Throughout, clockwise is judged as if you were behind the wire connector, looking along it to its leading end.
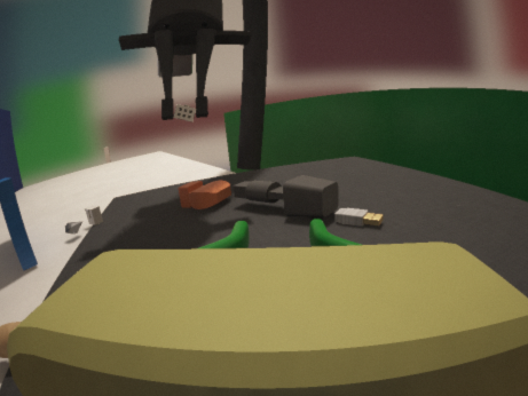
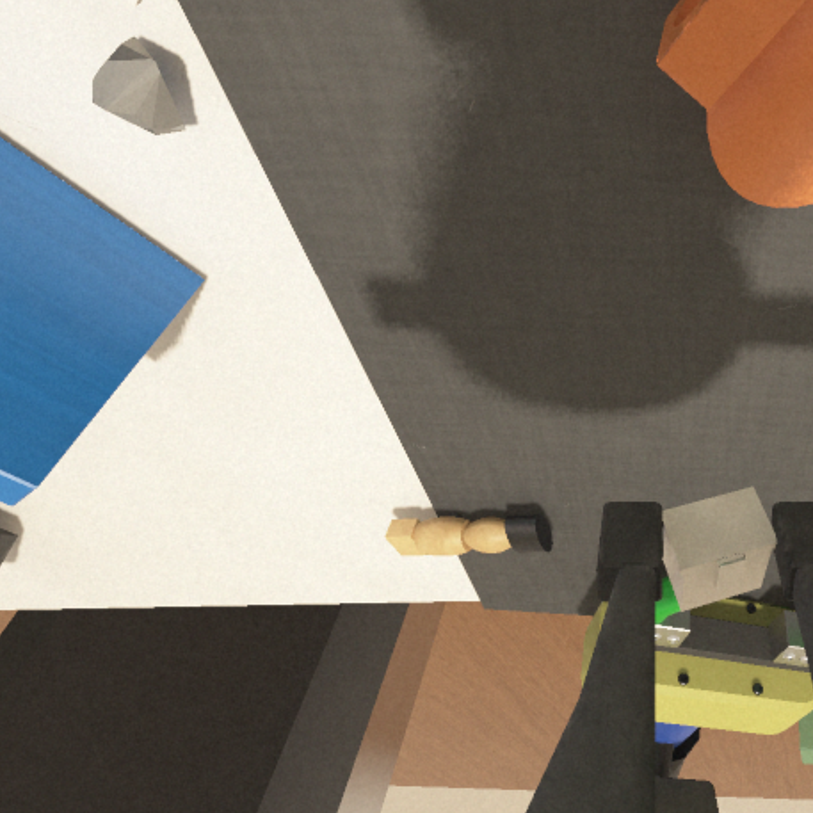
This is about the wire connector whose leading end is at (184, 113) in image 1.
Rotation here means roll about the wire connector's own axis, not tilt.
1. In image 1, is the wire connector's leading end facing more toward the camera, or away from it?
toward
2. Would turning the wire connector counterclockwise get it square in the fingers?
no
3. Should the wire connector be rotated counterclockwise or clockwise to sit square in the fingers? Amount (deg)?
clockwise, 17.3°
